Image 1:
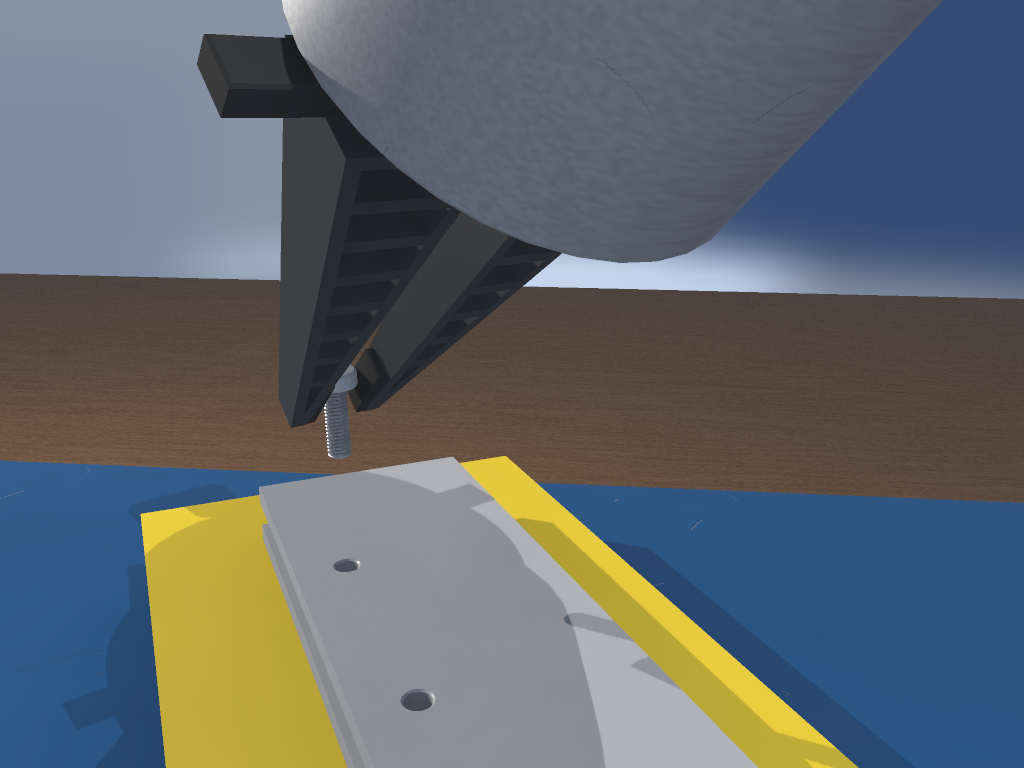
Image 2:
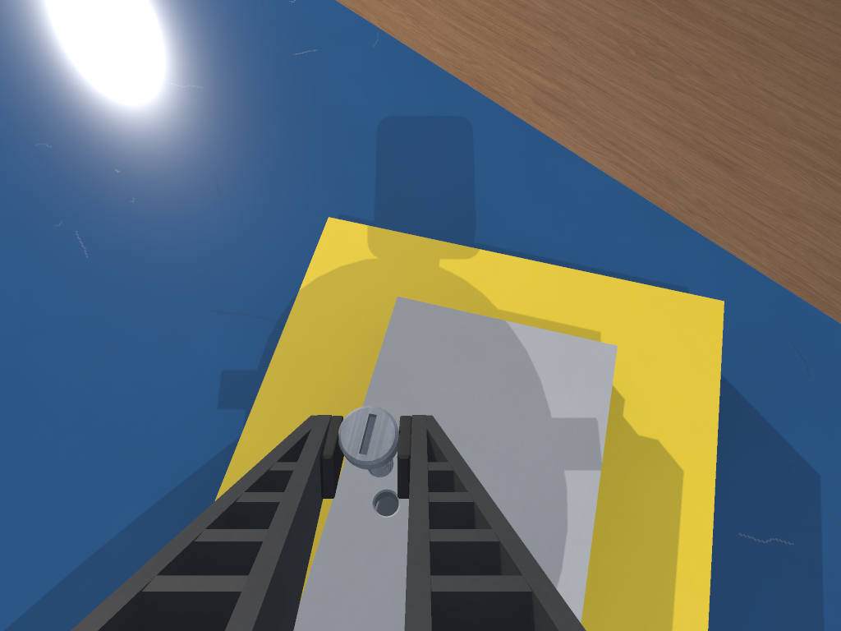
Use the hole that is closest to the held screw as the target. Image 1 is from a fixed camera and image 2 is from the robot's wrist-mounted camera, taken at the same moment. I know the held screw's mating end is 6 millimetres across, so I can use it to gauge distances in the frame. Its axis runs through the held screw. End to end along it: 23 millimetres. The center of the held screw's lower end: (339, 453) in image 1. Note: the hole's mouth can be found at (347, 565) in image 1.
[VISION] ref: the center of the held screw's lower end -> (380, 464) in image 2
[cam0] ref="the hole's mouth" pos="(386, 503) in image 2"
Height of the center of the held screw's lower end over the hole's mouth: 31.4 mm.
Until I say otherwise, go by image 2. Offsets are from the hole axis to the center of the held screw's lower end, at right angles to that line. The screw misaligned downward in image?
No
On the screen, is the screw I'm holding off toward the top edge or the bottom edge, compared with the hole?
top
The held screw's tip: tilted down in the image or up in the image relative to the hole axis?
Up
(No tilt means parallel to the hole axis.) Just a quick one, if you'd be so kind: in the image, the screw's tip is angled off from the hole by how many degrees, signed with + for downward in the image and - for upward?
-3°
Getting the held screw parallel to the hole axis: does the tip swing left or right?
Left
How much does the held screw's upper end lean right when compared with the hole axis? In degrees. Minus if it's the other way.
-3
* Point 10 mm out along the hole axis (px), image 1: (345, 531)
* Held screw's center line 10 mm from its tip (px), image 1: (336, 417)
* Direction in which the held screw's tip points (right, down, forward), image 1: [0.00, 0.93, 0.37]
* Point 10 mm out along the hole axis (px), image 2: (384, 493)
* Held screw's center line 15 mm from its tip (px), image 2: (372, 445)
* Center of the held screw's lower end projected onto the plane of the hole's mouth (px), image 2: (386, 500)
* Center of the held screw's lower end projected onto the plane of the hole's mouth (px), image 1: (345, 564)
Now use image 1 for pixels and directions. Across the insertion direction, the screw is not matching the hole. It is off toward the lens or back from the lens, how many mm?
Back from the lens, 0.7 mm.
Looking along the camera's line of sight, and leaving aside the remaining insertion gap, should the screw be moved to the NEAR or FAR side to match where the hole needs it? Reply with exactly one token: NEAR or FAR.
NEAR
